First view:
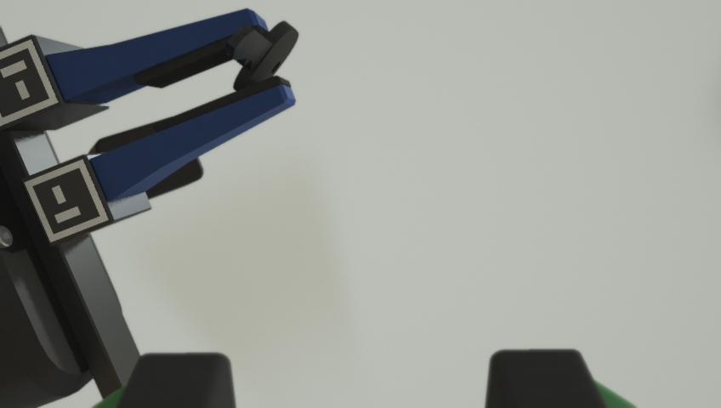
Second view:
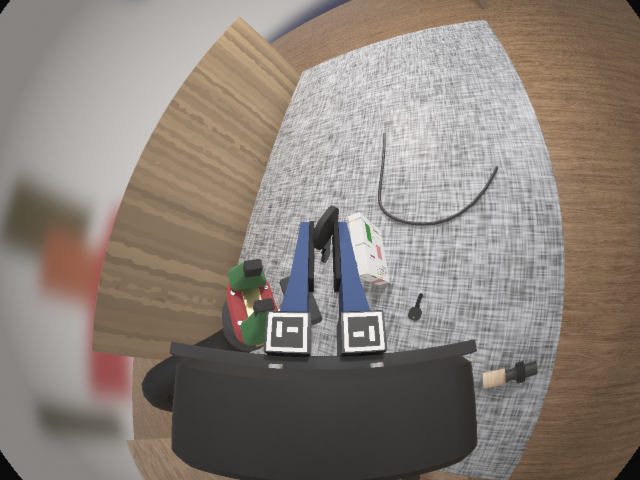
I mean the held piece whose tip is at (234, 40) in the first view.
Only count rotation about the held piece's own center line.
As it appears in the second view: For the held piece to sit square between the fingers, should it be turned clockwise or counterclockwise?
Counterclockwise
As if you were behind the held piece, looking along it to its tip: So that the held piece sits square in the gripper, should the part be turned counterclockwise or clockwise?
Counterclockwise
